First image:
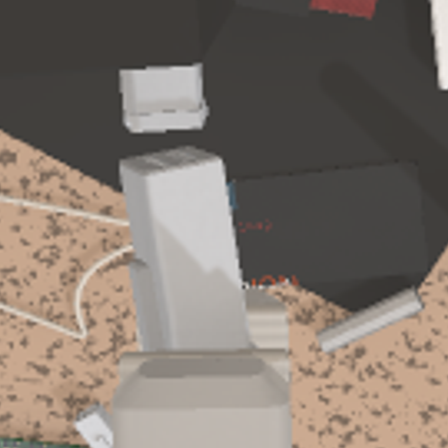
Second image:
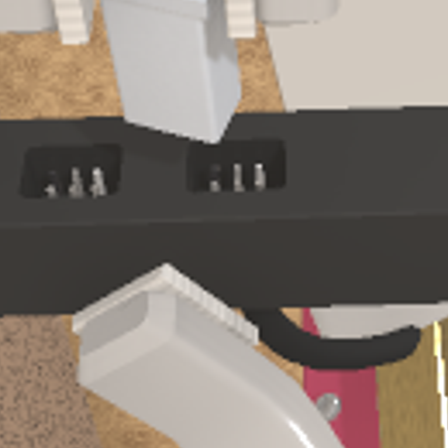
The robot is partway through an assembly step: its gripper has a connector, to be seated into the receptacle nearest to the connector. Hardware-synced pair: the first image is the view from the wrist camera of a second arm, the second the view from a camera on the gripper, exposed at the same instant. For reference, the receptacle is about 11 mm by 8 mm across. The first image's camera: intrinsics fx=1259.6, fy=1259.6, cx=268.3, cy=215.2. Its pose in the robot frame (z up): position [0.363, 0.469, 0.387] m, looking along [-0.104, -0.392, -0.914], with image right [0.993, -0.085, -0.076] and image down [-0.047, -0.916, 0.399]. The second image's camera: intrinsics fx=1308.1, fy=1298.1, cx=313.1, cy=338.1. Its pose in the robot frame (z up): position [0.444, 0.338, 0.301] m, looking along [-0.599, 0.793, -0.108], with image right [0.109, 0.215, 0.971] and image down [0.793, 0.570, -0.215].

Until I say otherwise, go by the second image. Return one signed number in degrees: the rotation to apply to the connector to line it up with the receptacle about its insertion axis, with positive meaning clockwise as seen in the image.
-20
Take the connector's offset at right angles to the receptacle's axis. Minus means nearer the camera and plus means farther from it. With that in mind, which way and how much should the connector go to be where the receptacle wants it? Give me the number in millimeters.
+1.9 mm
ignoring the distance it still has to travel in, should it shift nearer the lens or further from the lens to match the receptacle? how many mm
further from the lens, 1.9 mm
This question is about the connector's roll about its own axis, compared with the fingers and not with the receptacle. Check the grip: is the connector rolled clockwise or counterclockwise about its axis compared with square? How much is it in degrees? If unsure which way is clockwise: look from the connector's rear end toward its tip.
20 degrees clockwise
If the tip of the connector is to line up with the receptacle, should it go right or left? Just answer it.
right
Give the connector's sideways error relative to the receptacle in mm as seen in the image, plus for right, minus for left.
-4.8 mm
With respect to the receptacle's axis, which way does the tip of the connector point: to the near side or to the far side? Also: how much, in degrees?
5 degrees to the far side
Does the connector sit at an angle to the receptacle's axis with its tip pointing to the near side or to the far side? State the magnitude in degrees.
5 degrees to the far side
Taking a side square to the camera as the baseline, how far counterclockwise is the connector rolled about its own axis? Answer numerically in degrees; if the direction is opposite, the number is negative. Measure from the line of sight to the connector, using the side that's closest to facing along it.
-29
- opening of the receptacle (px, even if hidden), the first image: (125, 44)
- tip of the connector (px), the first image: (168, 158)
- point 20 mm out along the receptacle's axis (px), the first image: (146, 266)
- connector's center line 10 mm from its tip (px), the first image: (185, 262)
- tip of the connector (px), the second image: (183, 108)
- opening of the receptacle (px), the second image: (235, 165)
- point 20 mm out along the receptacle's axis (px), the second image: (221, 23)
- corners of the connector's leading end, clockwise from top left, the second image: (151, 71), (243, 94), (217, 146), (122, 122)
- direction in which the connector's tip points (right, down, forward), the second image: [0.02, 0.53, 0.84]
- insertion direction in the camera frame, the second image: [0.02, 0.60, 0.80]
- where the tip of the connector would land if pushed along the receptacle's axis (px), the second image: (194, 182)
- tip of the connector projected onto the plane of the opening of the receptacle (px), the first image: (158, 38)
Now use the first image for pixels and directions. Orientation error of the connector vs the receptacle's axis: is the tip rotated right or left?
left
